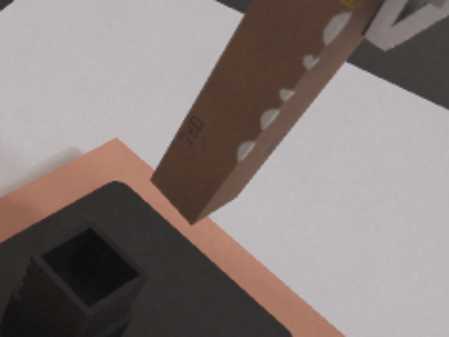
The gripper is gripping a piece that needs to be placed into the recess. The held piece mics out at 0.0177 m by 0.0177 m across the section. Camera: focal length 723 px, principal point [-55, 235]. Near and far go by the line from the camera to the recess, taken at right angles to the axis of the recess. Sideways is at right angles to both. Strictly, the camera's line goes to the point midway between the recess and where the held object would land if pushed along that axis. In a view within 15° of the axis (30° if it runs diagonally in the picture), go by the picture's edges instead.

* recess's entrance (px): [89, 265]
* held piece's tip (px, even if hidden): [192, 189]
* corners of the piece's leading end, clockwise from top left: [151, 181], [193, 155], [233, 198], [190, 225]
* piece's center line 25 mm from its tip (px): [228, 137]
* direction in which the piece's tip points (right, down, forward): [-0.06, 0.48, 0.88]
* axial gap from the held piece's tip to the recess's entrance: 8 mm
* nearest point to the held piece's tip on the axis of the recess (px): [98, 246]
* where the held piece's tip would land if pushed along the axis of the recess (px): [181, 208]

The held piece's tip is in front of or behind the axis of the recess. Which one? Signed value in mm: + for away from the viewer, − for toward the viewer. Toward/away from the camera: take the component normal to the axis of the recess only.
35

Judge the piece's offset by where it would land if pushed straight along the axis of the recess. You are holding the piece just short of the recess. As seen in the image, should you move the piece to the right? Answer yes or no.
No

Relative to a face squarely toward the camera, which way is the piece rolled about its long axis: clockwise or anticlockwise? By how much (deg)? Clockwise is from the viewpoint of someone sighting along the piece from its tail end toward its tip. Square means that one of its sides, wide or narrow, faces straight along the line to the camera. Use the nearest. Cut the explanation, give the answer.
19.9° clockwise

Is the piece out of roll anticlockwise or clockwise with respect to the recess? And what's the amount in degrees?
2.6° clockwise

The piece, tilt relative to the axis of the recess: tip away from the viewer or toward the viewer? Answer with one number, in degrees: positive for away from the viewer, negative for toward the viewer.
9.8

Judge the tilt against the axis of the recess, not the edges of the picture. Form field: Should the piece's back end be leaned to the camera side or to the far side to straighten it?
The back end should be leaned 9.8° to the far side.
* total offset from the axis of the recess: 38 mm
